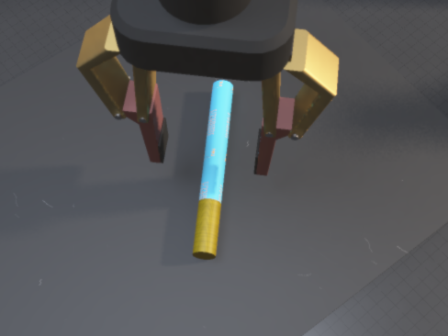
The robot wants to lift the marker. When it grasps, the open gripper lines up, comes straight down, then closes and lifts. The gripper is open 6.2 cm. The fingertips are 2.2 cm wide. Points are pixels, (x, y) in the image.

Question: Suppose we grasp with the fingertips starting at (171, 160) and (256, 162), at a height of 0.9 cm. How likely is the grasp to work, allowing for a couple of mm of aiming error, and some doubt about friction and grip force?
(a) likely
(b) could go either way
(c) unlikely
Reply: b
